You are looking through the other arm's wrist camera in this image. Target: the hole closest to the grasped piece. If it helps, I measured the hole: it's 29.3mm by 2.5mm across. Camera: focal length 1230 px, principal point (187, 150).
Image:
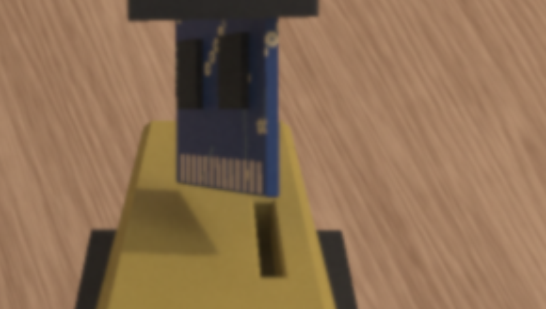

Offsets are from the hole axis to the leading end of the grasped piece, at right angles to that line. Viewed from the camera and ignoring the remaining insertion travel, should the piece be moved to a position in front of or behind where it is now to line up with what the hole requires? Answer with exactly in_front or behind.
in_front

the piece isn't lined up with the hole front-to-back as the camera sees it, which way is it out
back, away from the camera

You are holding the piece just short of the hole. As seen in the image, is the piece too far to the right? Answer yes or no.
No

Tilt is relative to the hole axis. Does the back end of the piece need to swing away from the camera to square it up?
No

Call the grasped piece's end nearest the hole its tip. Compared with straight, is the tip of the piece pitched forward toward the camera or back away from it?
The tip is pitched forward toward the camera.

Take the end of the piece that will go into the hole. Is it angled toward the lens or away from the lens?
Toward the lens
